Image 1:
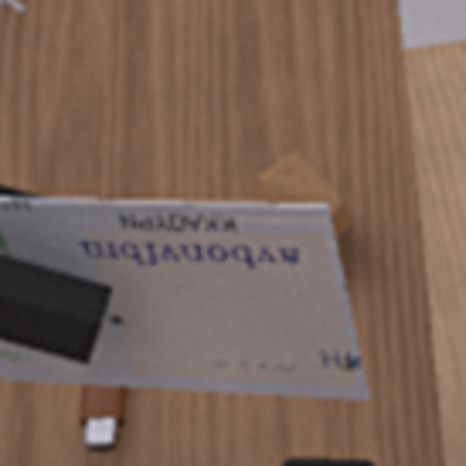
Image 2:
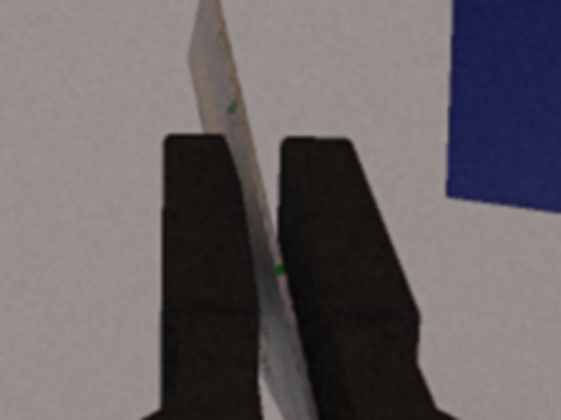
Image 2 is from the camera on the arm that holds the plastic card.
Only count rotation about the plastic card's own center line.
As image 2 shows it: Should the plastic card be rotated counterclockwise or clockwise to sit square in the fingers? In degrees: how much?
clockwise, 13°

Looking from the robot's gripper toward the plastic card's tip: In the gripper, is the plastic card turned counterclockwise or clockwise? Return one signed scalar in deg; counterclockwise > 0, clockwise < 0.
13

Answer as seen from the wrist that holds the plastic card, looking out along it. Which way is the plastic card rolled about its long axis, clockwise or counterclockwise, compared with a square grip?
counterclockwise

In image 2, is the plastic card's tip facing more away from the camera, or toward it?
away
